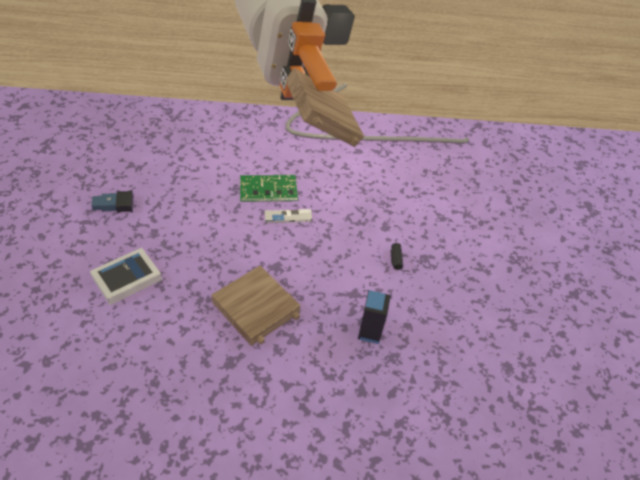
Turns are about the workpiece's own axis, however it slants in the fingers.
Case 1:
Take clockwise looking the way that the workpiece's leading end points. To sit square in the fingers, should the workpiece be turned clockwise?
yes
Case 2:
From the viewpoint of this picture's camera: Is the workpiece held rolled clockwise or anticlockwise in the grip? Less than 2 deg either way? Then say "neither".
clockwise
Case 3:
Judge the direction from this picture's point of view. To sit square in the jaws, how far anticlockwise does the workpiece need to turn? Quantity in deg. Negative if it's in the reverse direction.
26
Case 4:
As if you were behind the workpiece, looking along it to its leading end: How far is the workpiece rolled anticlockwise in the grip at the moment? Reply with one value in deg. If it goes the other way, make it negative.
26
